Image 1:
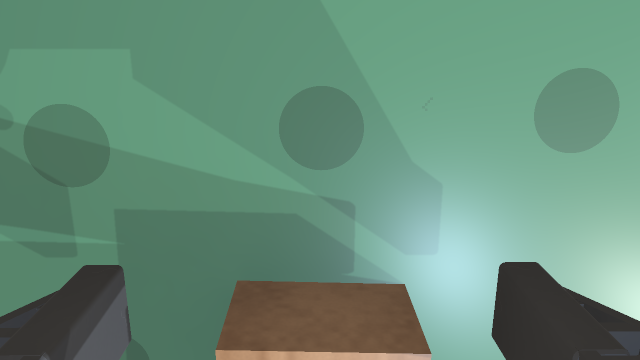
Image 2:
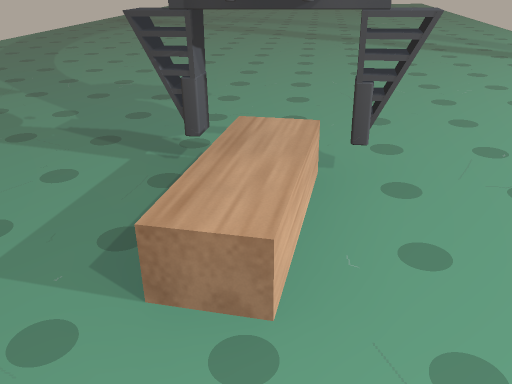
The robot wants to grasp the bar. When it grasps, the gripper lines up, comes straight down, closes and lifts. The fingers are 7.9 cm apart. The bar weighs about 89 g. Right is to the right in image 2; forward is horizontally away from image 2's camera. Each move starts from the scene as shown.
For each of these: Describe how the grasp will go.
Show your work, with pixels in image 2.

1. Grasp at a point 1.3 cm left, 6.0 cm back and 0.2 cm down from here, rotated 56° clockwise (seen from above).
Open fingertips: [219, 154] and [293, 225]
Their height above the table: 1.6 cm
Way in: a finger hits the bar at [234, 127].
Answer: A finger hits the bar on the way in.

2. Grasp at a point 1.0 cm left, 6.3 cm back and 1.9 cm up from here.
Open fingertips: [163, 134] and [358, 145]
Their height above the table: 3.7 cm
Way in: clear.
Between the pads: nothing. They close 0.8 cm short of it.
Answer: The fingers miss it, and close on air.

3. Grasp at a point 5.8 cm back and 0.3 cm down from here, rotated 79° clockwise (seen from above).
Open fingertips: [285, 230] and [277, 152]
Their height above the table: 1.5 cm
Way in: a finger hits the bar at [295, 125].
Answer: A finger hits the bar on the way in.

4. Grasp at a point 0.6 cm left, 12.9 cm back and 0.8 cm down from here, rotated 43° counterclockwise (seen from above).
Open fingertips: [142, 353] and [370, 259]
Their height above the table: 1.0 cm
Way in: clear.
The fingers overlap it by 1.9 cm from their tips.
They only catch its edge, so the first finger pushes it aside.
Answer: A finger catches its edge, and pushes it aside.

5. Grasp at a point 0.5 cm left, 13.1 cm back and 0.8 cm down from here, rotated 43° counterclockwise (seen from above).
Open fingertips: [143, 356] and [373, 260]
Their height above the table: 1.0 cm
Way in: clear.
The fingers overlap it by 1.9 cm from their tips.
They only catch its edge, so the first finger pushes it aside.
Answer: A finger catches its edge, and pushes it aside.
